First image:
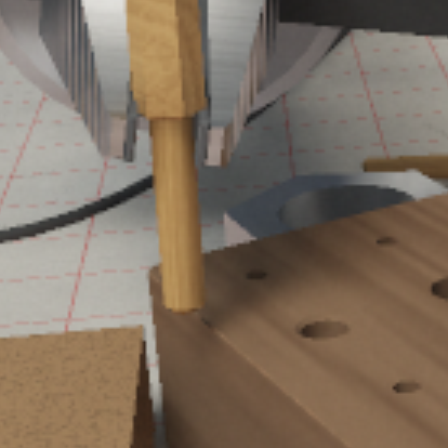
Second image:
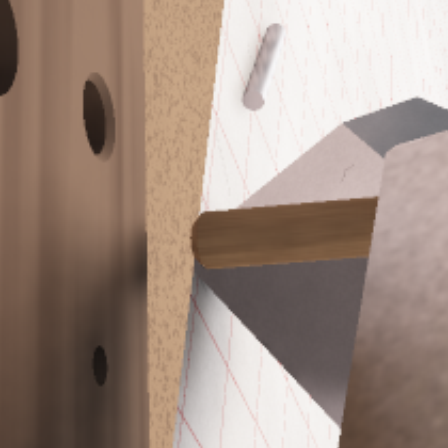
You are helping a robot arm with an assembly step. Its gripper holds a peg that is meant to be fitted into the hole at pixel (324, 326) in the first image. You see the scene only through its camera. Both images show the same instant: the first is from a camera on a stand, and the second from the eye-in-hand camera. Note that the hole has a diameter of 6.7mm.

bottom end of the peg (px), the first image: [185, 309]
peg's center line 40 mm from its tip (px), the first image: [162, 14]
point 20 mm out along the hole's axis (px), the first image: [313, 184]
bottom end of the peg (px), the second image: [196, 241]
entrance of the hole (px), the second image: [99, 116]
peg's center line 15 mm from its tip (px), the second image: [346, 228]
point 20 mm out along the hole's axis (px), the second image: [320, 91]
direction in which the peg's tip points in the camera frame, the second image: [-0.98, 0.10, 0.18]
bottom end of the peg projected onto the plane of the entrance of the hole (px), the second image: [159, 244]
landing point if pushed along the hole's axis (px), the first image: [188, 334]
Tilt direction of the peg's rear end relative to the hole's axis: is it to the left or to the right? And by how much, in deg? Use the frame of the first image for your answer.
right, 1.3°
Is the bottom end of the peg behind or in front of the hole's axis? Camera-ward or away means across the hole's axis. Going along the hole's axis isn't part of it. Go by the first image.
behind
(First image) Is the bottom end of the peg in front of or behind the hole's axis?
behind
